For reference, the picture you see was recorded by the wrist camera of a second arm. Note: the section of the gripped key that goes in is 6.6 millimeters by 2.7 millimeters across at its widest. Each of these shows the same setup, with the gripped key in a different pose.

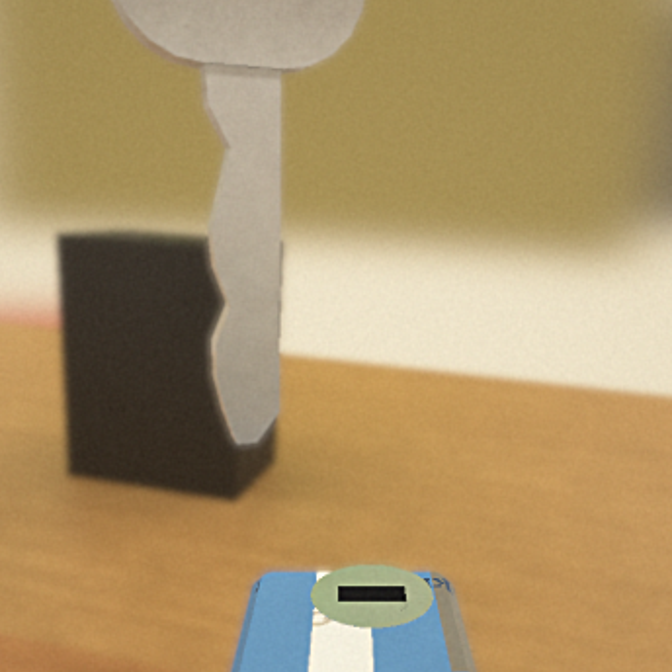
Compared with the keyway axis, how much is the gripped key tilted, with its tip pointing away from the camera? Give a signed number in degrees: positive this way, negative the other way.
+0.1
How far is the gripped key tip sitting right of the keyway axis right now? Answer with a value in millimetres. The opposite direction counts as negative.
-12
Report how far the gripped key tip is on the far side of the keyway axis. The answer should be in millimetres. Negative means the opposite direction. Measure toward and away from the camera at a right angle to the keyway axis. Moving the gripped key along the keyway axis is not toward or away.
+1
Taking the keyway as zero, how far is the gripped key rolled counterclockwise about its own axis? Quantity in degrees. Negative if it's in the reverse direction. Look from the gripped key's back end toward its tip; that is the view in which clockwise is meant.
+20.4

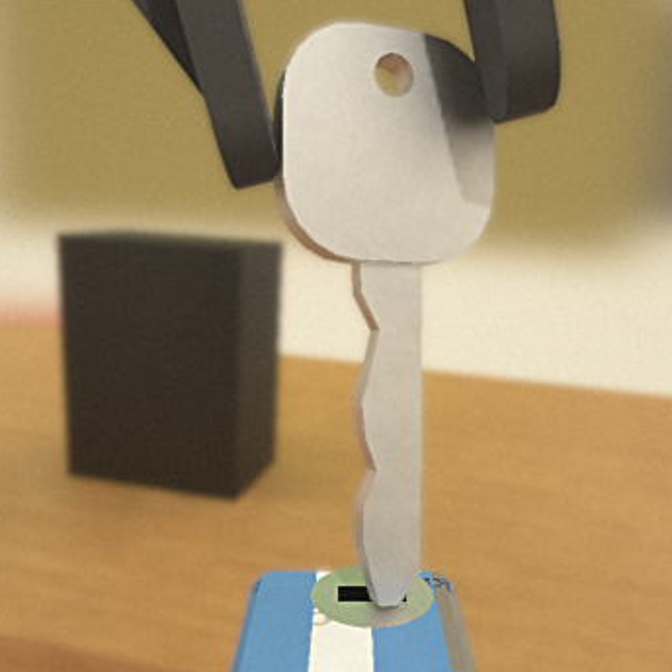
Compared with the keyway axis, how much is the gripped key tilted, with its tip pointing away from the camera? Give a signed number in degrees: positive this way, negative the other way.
-12.8
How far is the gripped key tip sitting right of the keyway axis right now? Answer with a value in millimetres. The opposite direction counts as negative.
+1
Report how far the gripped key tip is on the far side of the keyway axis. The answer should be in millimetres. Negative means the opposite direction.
-2
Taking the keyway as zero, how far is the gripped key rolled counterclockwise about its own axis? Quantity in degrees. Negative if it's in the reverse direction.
+19.9

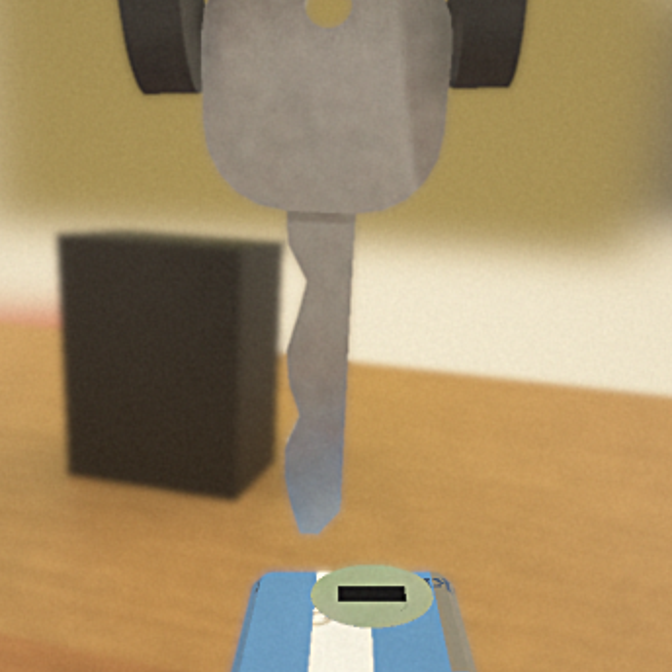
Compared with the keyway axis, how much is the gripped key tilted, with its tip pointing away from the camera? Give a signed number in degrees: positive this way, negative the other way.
+2.7
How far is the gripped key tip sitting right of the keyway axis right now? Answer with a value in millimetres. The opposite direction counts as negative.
-7
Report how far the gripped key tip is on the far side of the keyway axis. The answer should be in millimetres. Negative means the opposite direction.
+6
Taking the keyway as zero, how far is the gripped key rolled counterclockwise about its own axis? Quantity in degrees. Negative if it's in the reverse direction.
0.0

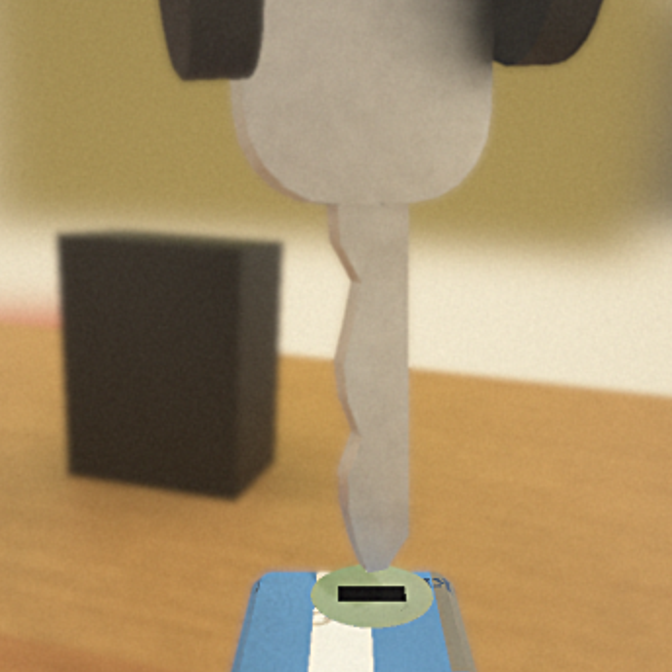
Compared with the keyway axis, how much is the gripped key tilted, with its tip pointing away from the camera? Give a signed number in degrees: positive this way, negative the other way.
-1.1
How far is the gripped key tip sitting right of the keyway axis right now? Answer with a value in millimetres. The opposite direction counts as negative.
0
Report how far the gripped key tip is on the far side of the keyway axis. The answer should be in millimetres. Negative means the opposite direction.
-4
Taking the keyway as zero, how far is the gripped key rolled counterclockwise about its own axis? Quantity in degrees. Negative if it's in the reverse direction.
+21.8

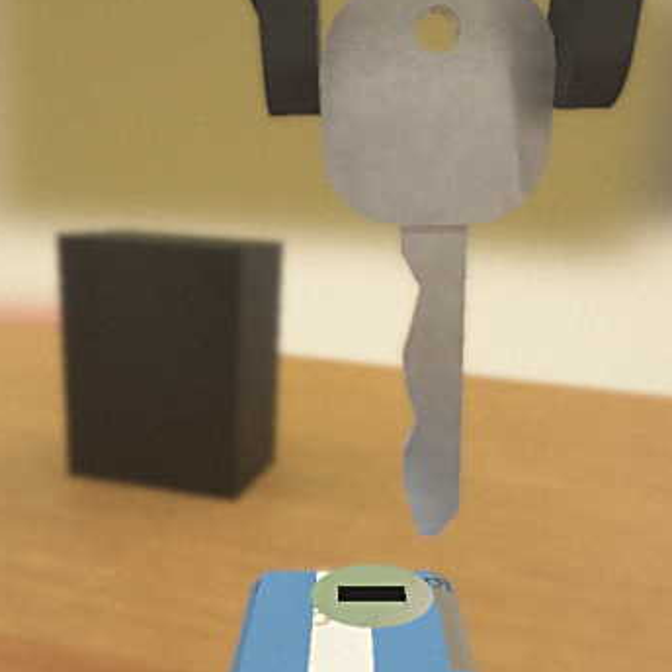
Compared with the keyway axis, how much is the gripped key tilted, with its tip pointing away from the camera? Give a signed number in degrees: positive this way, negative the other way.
+0.1
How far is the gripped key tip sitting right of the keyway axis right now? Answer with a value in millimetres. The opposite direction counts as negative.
+6
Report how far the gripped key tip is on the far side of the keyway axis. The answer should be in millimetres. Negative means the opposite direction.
+8
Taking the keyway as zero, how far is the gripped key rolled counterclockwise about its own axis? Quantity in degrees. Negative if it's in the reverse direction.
0.0

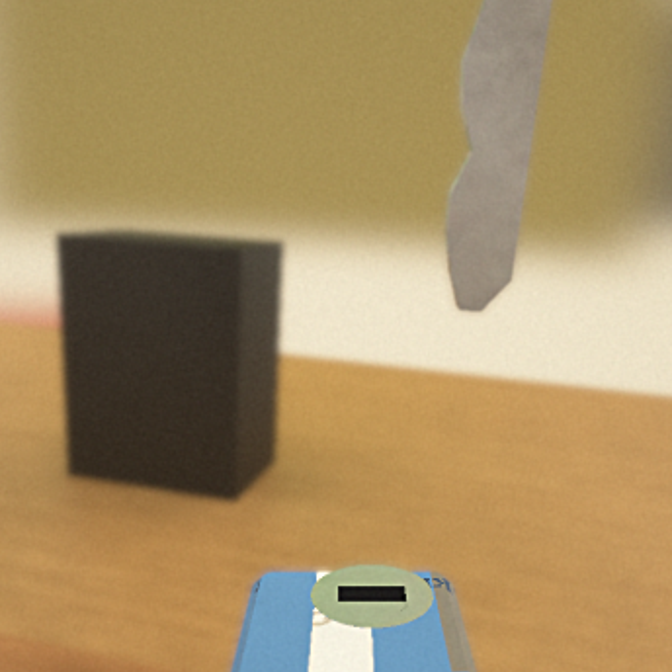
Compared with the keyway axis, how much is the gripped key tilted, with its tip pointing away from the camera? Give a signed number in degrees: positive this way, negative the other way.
+2.4
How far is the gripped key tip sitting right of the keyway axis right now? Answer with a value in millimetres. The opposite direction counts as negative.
+9
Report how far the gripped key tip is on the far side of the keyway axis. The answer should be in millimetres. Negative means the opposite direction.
-1
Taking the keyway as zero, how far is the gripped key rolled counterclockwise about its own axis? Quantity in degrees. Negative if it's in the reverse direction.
-0.6
